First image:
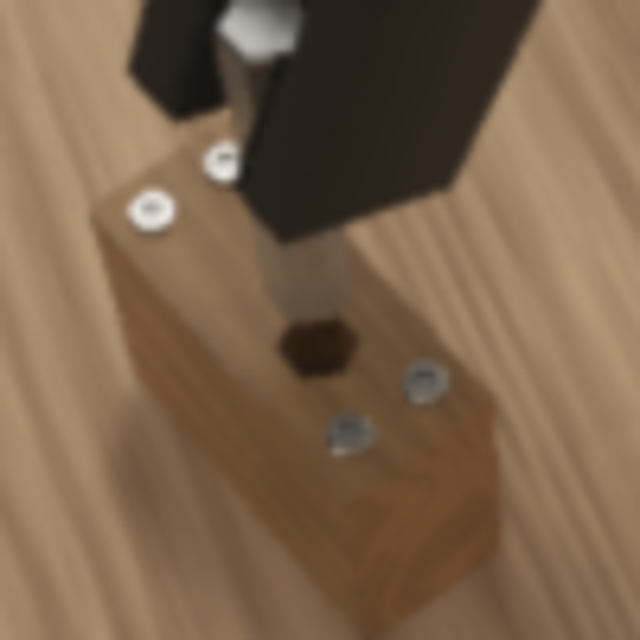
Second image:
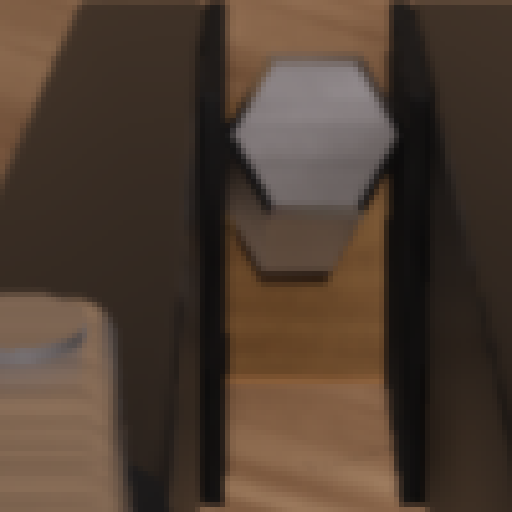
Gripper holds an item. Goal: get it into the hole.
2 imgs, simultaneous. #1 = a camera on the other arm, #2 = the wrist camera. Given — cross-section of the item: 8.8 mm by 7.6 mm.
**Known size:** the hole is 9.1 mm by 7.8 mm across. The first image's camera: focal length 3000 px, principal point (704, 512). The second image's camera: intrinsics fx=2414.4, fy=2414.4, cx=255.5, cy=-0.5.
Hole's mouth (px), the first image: (318, 344)
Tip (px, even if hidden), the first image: (308, 292)
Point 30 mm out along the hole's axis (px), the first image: (292, 188)
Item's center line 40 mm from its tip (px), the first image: (270, 62)
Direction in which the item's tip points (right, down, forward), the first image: [-0.03, 0.45, 0.89]
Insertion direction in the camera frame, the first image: [-0.03, 0.45, 0.89]
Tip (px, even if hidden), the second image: (296, 214)
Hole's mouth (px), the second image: (292, 227)
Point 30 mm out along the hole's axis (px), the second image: (301, 187)
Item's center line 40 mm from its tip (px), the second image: (312, 147)
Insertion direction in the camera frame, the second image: [0.00, 0.17, 0.99]
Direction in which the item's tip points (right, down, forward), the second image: [0.00, 0.17, 0.99]
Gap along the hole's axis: 10.6 mm
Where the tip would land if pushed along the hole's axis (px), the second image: (294, 226)
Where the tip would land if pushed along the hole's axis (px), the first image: (317, 344)

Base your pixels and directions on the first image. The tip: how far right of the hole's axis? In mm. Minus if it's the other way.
-0.1

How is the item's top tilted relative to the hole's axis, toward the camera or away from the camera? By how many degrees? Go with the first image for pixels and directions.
Away, 0.1°
